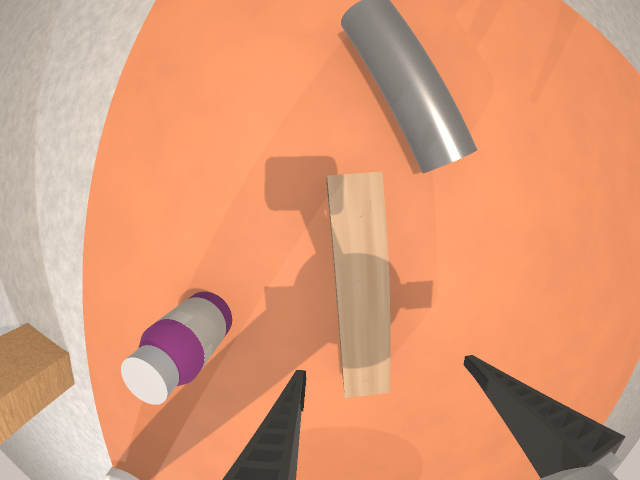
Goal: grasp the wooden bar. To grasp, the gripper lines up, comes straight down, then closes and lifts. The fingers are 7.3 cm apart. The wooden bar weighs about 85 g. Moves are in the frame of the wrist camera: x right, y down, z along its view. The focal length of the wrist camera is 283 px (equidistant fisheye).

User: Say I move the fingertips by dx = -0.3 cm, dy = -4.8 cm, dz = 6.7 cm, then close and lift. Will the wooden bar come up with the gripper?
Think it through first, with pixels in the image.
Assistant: Open fingertips: (306, 256) and (417, 252)
Their height above the table: 1.3 cm
Way in: clear.
The fingers overlap it by 1.9 cm from their tips.
Width at the pads: 3.1 cm
Once gripped, the pads press on it head-on.
Weight: about 85 g
Center of mass: (360, 290), 2.3 cm horizontally from the middle of where it's gripped
The pads can hold that.
Answer: Yes.

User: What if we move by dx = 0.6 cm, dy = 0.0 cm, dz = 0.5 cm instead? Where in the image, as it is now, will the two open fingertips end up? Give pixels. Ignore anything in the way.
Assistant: (319, 369) and (469, 354)

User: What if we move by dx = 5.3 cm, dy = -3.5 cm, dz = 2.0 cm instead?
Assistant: (414, 286) and (527, 276)

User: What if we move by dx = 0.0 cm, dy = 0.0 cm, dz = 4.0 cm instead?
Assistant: (309, 342) and (433, 334)

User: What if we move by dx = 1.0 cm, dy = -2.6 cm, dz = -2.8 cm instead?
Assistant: (332, 342) and (524, 320)
